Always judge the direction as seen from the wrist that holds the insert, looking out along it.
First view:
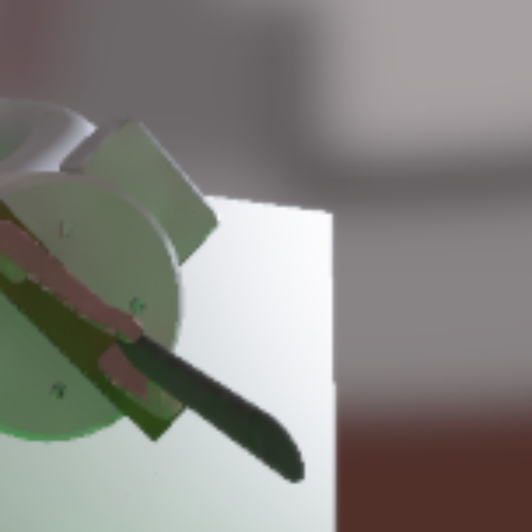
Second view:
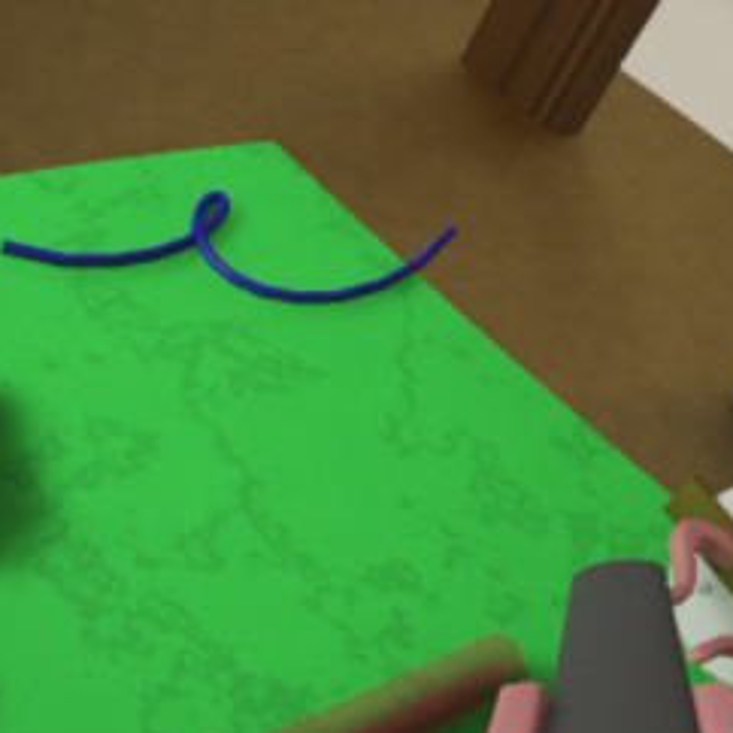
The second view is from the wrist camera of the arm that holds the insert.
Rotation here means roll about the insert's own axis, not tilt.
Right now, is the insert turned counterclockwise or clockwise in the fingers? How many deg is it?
Counterclockwise, 7 degrees
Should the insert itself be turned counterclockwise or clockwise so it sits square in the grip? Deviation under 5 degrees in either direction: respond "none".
Clockwise
